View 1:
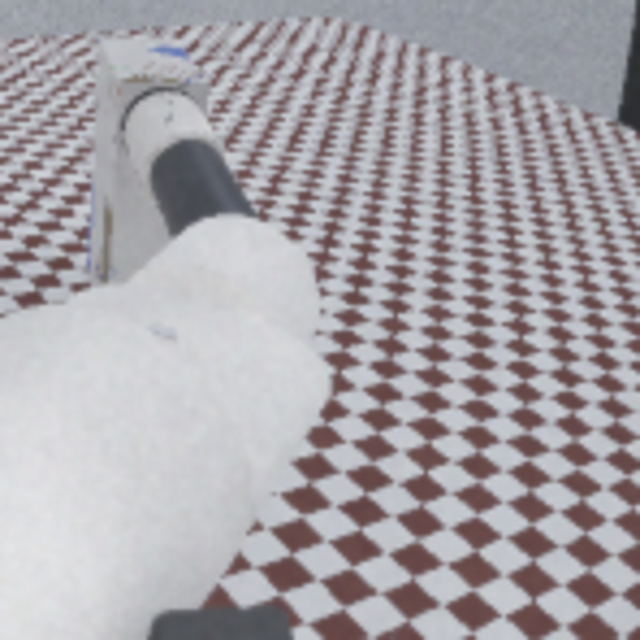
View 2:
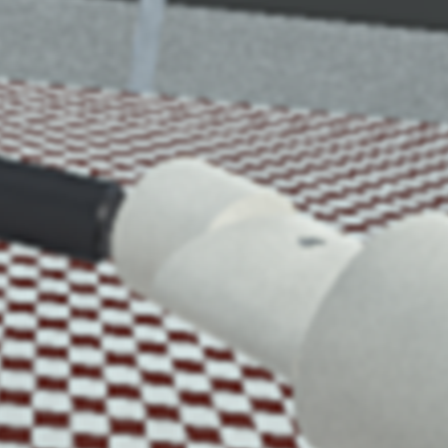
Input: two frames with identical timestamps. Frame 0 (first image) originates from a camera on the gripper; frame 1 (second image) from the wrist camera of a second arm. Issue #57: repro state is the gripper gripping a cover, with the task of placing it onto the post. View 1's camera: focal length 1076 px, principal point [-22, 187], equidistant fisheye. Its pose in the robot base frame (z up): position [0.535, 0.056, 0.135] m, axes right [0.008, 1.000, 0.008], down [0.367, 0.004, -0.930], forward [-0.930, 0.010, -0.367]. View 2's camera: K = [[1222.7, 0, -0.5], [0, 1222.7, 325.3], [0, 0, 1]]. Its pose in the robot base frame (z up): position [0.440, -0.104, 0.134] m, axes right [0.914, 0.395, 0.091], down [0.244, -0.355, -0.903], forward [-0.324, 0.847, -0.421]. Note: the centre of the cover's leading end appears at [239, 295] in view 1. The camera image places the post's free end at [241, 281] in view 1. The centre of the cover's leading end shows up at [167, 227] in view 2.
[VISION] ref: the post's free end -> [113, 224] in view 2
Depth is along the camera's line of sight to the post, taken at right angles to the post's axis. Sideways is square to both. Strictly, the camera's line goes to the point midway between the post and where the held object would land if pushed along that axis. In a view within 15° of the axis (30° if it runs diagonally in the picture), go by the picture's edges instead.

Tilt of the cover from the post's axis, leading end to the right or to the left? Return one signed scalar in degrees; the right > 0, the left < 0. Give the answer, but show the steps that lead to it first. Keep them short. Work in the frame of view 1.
Leading end at [239, 295]
50 mm back along its center line: [91, 462]
If it were straight, that would be at [333, 496]
The difference has a component of 204.3 px to the left
At about 8.73 px/mm, that's 204.3 / 8.73 = 23.4 mm
Its rear end leans asin(23.4 / 50) = 28° that way, so its leading end points to the right
So: 28

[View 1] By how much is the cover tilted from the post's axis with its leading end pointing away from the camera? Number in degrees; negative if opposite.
18

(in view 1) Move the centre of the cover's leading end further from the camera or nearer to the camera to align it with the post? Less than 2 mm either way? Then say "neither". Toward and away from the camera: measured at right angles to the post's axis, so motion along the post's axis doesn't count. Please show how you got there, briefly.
View 1: leading end at [239, 295], post at [241, 281]
View 2: leading end at [167, 227], post at [113, 224]
Let g be the gap along the axis, d the offset away from view 1's camera, and s the offset to the right in view 1
s ≈ -1.3 mm
In view 1 it looks 1.7 mm out along the axis: 0.5 g + 0.87 d + 0.01 s = 1.7
In view 2 it looks 9.5 mm out along the axis: 0.97 g + 0.2 d + 0.17 s = 9.5
Solving: g = 10.9 mm, d = -4.3 mm
So: further
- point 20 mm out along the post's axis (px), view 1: [272, 342]
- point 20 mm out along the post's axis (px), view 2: [219, 249]
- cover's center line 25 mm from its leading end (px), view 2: [268, 278]
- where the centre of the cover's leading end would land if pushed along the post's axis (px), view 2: [110, 213]
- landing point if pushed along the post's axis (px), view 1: [224, 264]

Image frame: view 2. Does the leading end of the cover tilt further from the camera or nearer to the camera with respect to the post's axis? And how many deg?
further, 31°

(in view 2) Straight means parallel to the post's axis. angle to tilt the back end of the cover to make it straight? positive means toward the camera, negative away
-31°
